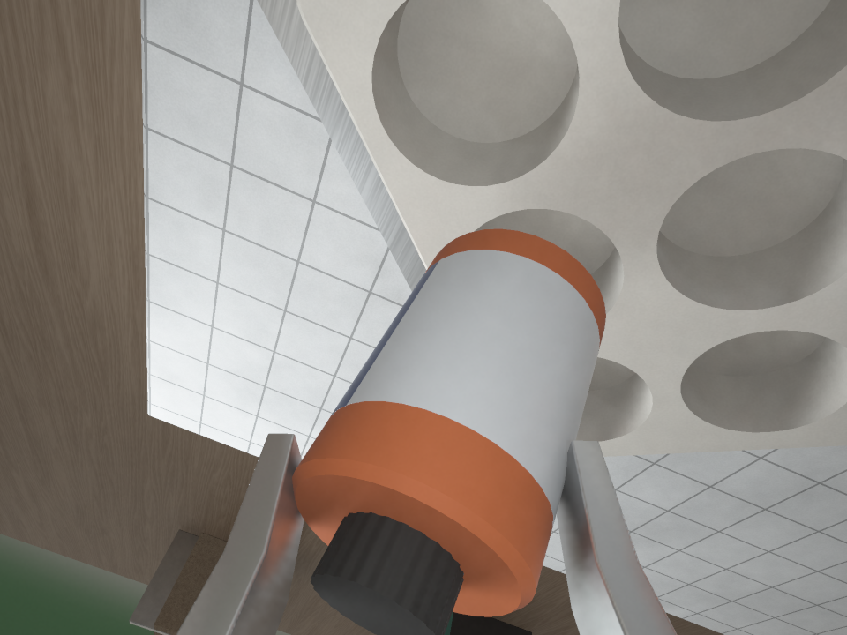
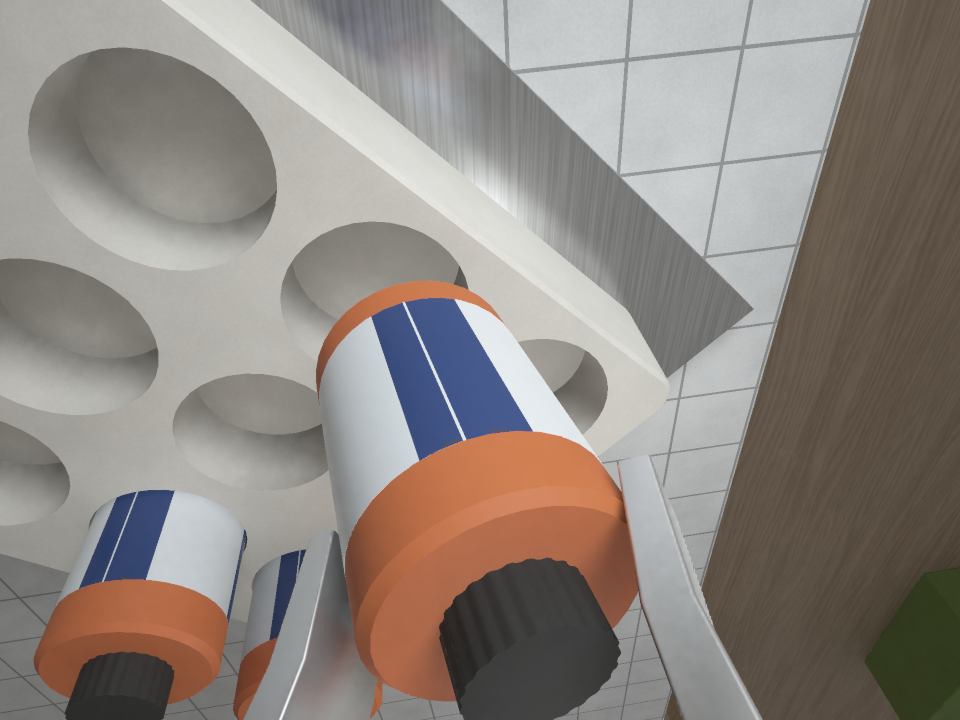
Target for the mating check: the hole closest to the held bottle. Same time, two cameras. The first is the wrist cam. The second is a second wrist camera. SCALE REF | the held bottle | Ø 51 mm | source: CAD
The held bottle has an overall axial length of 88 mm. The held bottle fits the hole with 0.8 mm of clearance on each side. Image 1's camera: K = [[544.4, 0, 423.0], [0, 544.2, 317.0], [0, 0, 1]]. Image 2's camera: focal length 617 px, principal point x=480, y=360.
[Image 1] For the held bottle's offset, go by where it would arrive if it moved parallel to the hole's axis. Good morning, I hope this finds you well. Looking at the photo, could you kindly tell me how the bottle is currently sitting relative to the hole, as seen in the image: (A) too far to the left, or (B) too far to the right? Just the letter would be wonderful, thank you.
A

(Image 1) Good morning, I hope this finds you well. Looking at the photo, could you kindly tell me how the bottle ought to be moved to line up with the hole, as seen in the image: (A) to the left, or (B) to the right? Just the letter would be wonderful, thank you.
B

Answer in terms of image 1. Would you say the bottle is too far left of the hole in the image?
Yes

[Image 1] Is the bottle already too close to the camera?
Yes

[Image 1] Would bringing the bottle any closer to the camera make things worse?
Yes

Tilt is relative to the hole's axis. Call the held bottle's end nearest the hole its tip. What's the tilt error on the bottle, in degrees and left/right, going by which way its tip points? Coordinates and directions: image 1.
11.1° right
